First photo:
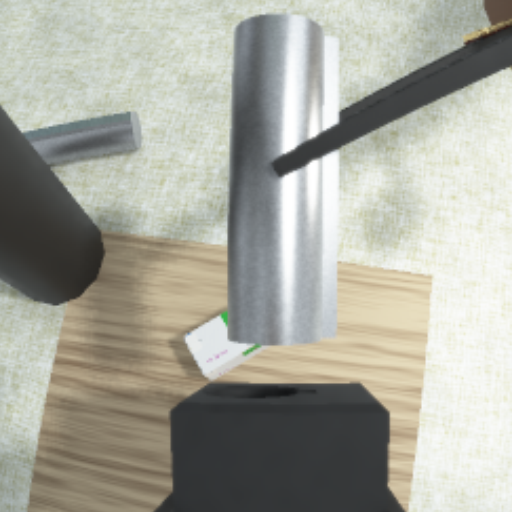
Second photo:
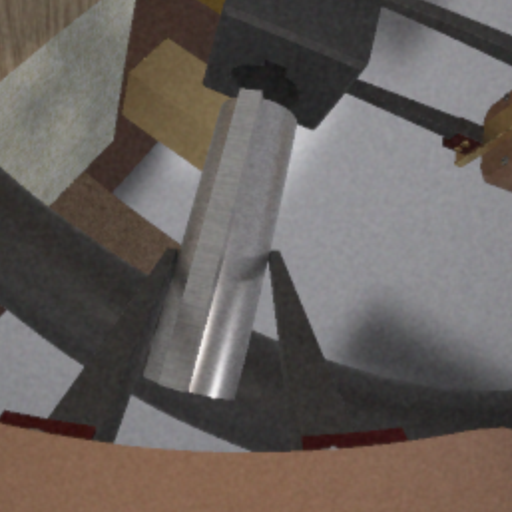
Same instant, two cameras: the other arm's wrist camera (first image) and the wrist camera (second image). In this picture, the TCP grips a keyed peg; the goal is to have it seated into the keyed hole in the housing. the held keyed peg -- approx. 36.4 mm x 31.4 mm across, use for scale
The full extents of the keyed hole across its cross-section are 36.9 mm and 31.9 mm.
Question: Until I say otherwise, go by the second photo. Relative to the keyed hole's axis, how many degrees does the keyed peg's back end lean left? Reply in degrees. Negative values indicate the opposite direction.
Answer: -6
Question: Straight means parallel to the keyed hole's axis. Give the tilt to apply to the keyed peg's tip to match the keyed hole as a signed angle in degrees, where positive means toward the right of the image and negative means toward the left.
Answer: +6°
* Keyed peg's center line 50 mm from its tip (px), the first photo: (276, 187)
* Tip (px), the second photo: (258, 117)
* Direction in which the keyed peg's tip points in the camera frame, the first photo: [-0.01, 1.00, 0.07]
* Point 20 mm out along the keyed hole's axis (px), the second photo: (248, 128)
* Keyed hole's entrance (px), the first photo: (251, 391)
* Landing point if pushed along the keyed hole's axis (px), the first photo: (274, 391)
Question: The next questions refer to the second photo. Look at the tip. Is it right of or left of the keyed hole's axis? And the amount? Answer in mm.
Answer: Right, 2.2 mm
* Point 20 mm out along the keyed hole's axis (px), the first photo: (251, 331)
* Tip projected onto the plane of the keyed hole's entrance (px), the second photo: (271, 82)
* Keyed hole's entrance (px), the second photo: (263, 89)
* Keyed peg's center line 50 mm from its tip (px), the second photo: (228, 236)
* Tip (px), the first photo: (274, 338)
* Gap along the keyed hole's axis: 17.8 mm
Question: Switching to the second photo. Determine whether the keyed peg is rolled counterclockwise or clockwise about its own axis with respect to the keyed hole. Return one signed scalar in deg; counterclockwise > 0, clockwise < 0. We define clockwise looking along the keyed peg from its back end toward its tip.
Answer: 21
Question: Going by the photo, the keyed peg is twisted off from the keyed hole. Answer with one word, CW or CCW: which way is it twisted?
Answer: CCW
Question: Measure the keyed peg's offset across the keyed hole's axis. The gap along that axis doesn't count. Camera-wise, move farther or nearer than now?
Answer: Farther
